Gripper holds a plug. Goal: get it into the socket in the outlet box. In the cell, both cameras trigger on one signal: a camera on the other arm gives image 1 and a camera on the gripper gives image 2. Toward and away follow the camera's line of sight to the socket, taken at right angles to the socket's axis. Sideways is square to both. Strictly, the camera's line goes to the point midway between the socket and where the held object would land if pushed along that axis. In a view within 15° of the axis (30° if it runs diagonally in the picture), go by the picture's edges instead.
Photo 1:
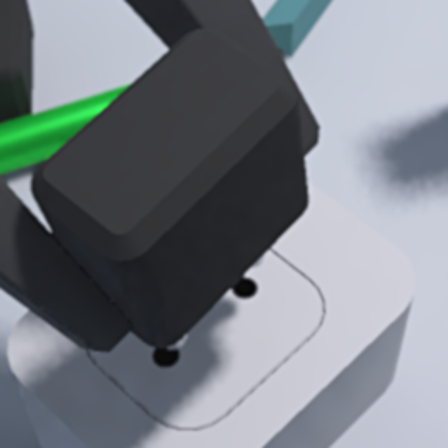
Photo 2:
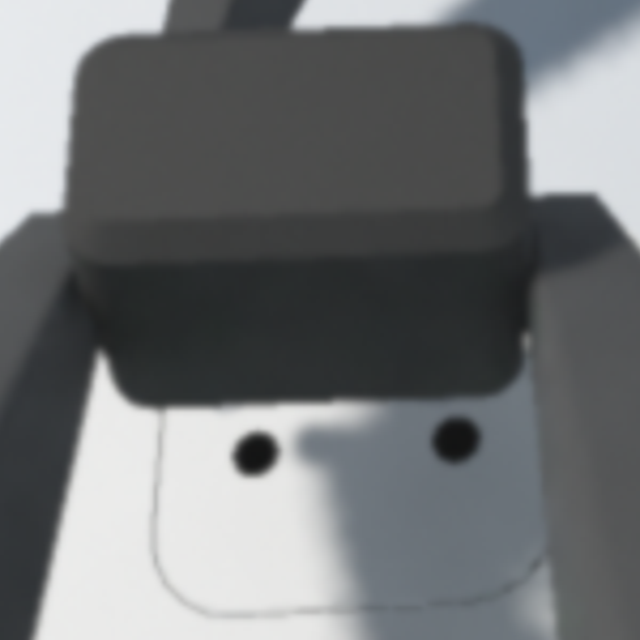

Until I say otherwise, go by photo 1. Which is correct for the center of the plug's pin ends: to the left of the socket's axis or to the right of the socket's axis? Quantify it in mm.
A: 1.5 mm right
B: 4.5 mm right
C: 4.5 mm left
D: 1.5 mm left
A

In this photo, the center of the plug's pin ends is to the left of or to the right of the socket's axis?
Right
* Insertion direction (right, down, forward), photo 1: [-0.02, 0.57, 0.82]
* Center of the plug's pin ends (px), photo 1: (213, 297)
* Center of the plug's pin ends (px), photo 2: (331, 390)
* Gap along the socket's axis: 9.0 mm
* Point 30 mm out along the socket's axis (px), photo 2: (284, 309)
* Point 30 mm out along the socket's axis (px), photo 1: (199, 216)
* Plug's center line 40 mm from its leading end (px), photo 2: (303, 177)

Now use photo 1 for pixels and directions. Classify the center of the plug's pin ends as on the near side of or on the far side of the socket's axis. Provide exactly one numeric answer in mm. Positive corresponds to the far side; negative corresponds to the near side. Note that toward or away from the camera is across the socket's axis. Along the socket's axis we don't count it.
-1.0

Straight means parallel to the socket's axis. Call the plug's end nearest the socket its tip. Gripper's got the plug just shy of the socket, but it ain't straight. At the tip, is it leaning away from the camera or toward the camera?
Away

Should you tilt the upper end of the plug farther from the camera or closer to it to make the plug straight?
farther
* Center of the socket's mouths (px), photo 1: (206, 321)
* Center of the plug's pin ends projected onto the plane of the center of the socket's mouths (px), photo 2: (351, 429)
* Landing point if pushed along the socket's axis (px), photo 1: (215, 325)
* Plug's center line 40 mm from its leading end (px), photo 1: (173, 163)
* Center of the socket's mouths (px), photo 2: (355, 446)

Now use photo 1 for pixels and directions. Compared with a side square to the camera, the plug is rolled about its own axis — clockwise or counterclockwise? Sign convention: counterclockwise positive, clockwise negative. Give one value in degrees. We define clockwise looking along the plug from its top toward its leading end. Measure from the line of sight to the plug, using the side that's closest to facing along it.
32.0
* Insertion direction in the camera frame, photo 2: [0.14, 0.58, 0.80]
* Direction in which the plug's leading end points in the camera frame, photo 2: [-0.01, 0.59, 0.80]
